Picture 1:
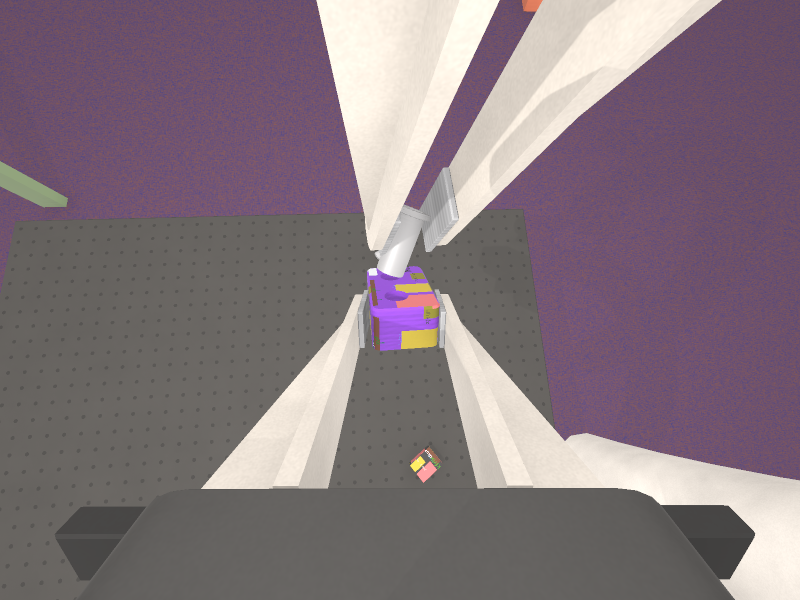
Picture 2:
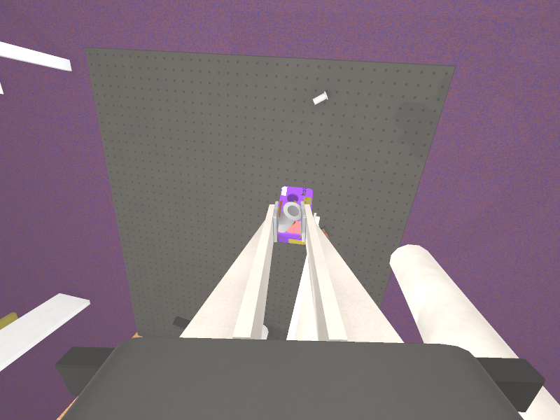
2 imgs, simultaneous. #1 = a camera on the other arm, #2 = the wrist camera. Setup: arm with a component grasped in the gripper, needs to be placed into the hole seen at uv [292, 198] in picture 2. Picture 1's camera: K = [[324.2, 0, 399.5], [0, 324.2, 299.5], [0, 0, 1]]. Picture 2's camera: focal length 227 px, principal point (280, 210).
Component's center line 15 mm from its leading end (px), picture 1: (402, 235)
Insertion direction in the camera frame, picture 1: [-0.01, 0.89, 0.45]
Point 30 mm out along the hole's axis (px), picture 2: (293, 178)
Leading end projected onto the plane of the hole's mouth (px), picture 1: (390, 313)

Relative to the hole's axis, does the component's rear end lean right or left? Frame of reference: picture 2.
Right

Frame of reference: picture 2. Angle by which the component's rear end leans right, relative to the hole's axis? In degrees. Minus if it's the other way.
21

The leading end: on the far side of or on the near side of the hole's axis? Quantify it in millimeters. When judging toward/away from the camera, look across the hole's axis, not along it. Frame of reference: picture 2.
Near side, 39.7 mm

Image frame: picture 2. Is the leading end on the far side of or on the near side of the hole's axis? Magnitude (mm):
Near side, 39.7 mm
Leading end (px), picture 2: (281, 226)
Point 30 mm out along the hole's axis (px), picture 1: (390, 220)
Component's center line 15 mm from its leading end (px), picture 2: (288, 217)
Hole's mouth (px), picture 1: (390, 276)
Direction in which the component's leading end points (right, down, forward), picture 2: [-0.32, 0.49, 0.81]
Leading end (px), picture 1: (390, 271)
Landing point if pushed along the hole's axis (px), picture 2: (282, 236)
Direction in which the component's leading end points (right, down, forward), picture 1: [-0.34, 0.88, 0.32]

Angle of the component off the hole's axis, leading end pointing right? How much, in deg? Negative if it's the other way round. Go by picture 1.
-20
